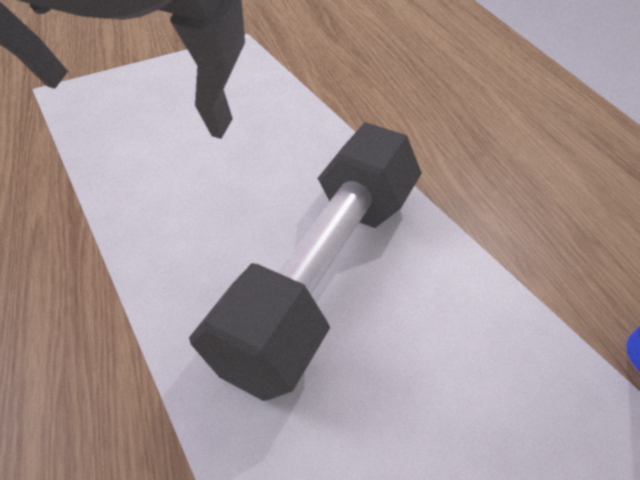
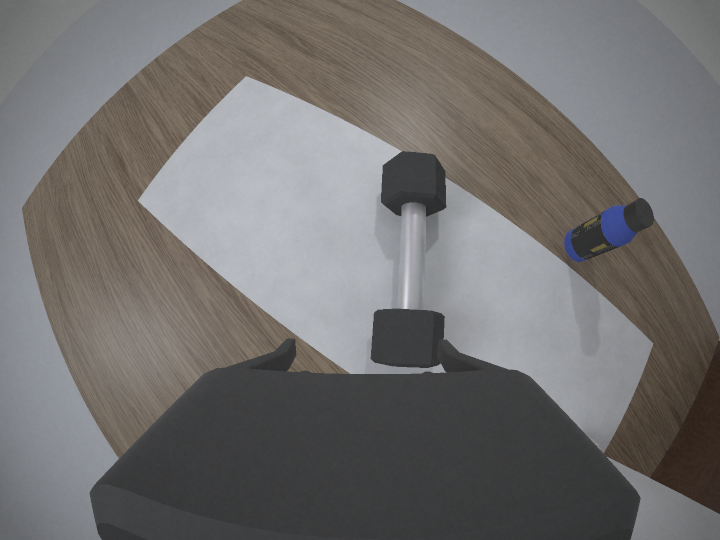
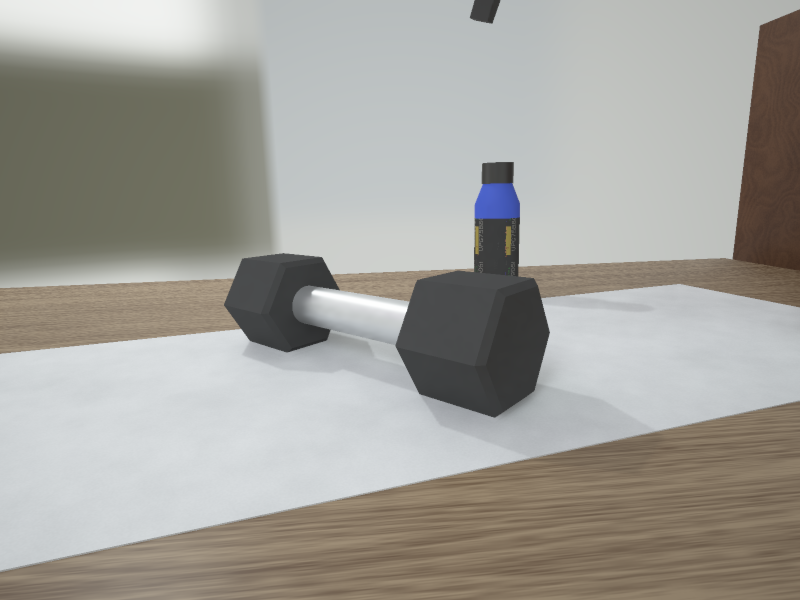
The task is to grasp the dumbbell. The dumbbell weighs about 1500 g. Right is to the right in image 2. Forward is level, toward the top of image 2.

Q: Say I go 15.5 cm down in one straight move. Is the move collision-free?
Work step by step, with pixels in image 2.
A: Path of the gripper's tip: (366, 349) to (366, 340)
Height above the table: 16.3 cm to 0.8 cm
After 10.6 cm, a finger hits the dumbbell at (409, 347).
Answer: No
